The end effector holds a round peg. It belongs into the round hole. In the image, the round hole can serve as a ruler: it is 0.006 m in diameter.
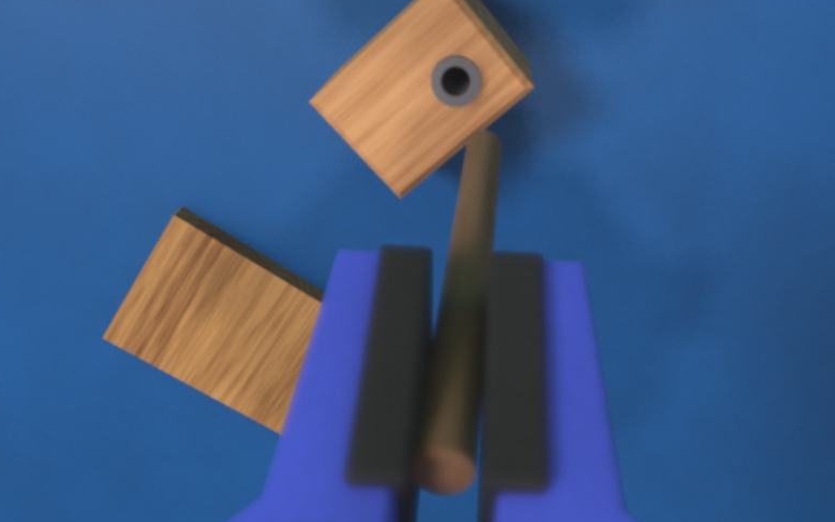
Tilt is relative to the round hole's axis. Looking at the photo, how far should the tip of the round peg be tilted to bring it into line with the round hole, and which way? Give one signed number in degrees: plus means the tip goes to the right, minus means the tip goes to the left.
-2°
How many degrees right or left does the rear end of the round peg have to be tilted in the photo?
2° right.
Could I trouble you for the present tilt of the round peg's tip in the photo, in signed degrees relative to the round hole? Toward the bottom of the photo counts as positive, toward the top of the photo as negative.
-7°
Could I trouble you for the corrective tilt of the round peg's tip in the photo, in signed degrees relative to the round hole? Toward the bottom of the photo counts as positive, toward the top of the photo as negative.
+7°
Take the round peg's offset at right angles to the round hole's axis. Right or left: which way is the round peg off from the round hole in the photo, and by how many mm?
Right, 6.3 mm
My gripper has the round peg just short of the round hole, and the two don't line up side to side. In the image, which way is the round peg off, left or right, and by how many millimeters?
Right, 6.3 mm
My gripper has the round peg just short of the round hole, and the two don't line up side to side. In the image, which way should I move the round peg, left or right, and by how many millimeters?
Left, 6.3 mm
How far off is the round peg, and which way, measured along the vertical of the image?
1.6 mm toward the bottom
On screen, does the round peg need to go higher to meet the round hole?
Yes
